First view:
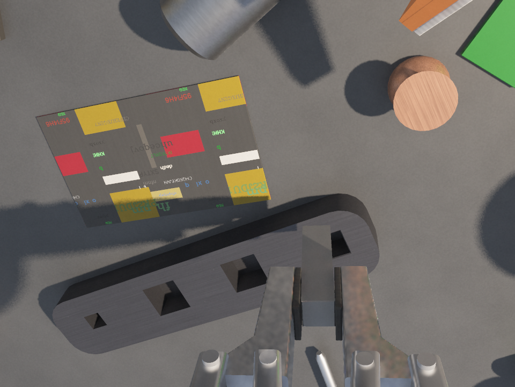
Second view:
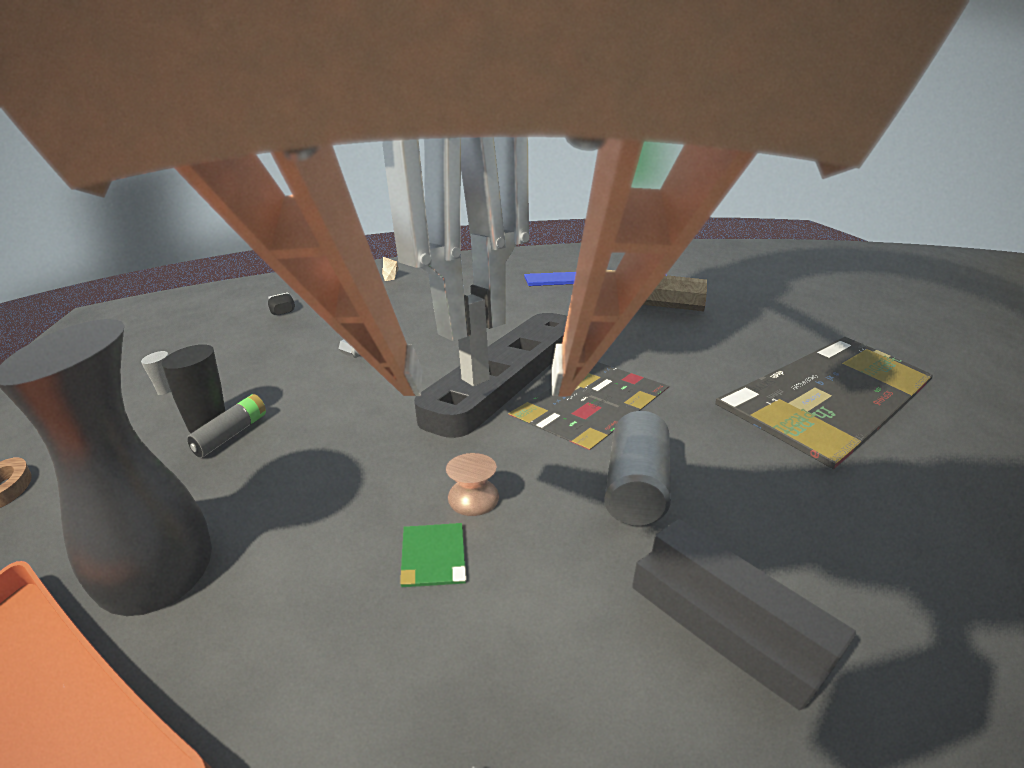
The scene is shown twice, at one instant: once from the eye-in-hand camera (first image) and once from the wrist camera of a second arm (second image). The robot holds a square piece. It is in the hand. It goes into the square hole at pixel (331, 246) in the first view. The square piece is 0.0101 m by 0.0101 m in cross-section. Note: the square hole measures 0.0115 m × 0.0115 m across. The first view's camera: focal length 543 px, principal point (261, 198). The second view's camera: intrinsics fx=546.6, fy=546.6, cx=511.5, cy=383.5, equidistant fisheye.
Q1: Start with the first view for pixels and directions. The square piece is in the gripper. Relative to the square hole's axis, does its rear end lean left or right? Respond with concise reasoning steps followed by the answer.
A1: Tip at (316, 236)
30 mm back along its center line: (317, 287)
If it were straight, that would be at (314, 288)
The difference has a component of 3.0 px right
At about 3.1 px/mm, that's 3.0 / 3.1 = 1.0 mm
Its rear end leans asin(1.0 / 30) = 2° that way, so its tip points left
Final answer: right

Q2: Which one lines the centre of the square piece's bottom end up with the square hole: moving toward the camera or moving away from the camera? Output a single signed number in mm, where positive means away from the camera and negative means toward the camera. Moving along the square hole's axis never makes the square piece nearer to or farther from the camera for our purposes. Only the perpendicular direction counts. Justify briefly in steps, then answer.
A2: The first view: tip at (316, 236), square hole at (331, 246)
The second view: tip at (475, 379), square hole at (453, 397)
Let g be the gap along the axis, d the offset away from the first view's camera, and s the offset to the right in the first view
s ≈ -5.9 mm
In the first view it looks -3.5 mm out along the axis: 0.57 g + 0.82 d + 0.02 s = -3.5
In the second view it looks 8.0 mm out along the axis: 0.88 g + 0.42 d - 0.24 s = 8.0
Solving: g = 14.1 mm, d = -14.0 mm
Final answer: 14.0

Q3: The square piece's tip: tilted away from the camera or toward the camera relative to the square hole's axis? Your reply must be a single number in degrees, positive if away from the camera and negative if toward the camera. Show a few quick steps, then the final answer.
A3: Tip at (316, 236)
30 mm back along its center line: (317, 287)
If it were straight, that would be at (314, 288)
The difference has a component of 1.2 px toward the camera
At about 2.43 px/mm, that's 1.2 / 2.43 = 0.5 mm
Its rear end leans asin(0.5 / 30) = 1° that way, so its tip points away from the camera
Final answer: 1

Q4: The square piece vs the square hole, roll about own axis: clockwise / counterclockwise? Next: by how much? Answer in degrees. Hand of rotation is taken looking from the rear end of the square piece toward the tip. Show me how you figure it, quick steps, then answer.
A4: Across its tip, its midline runs from (303, 237) to (330, 236)
Matched to the square hole, that would run from (304, 241) to (329, 232)
So it's rolled about 21° clockwise
Final answer: clockwise, 21°
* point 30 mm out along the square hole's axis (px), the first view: (332, 294)
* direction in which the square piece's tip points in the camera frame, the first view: [0.08, -0.48, 0.87]
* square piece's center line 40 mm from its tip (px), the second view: (470, 305)
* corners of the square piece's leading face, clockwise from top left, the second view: (461, 379), (477, 373), (489, 379), (473, 386)
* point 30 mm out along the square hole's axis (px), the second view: (449, 345)
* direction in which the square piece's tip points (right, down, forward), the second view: [0.04, 0.87, 0.49]
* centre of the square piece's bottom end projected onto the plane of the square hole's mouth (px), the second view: (477, 404)
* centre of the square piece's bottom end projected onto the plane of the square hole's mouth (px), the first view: (317, 216)

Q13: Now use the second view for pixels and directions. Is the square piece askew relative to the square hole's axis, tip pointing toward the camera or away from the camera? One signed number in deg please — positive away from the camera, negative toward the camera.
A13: 2
